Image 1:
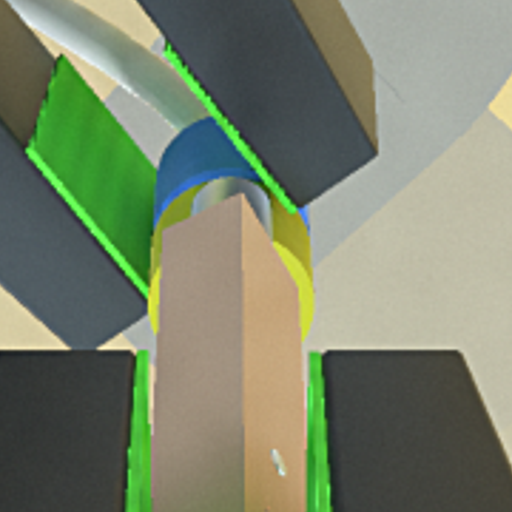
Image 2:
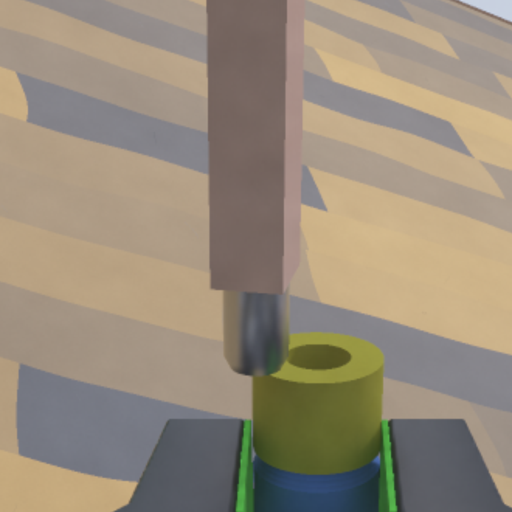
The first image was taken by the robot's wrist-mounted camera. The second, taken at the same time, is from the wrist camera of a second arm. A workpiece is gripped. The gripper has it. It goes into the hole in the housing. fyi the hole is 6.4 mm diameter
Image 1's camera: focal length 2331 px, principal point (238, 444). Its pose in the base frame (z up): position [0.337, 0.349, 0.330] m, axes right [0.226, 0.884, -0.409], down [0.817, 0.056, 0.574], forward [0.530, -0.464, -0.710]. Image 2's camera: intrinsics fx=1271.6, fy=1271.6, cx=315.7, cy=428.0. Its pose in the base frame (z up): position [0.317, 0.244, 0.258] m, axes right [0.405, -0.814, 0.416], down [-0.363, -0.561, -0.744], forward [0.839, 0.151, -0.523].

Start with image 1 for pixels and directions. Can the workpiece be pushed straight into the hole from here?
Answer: No. Move the workpiece 9.2 mm away from the camera. Then push it straight in.
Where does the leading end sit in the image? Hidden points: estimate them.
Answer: (231, 206)
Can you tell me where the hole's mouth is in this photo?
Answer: (231, 305)
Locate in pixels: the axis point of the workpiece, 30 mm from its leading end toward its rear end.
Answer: (231, 421)
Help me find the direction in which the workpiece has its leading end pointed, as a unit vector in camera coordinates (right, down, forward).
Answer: [0.00, -0.53, 0.85]
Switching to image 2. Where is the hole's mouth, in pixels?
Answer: (318, 356)
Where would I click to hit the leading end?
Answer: (255, 366)
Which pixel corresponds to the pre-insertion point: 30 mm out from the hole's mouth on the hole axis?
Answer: (322, 29)
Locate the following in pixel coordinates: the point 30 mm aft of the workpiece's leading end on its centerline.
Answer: (257, 14)
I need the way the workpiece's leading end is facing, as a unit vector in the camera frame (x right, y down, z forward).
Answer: [-0.02, 0.91, 0.42]
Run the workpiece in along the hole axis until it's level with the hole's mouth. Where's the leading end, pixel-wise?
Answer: (256, 387)
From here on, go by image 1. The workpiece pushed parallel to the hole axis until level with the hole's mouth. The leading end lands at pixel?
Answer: (231, 193)
